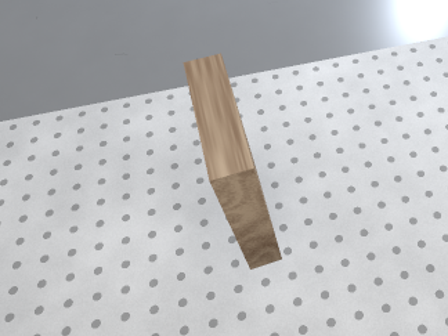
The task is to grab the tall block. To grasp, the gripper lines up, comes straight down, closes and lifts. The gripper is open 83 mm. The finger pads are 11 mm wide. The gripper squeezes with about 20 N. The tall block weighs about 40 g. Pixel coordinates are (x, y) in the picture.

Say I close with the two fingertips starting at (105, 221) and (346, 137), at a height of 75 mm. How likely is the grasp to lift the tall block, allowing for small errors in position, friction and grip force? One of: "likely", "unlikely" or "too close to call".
too close to call
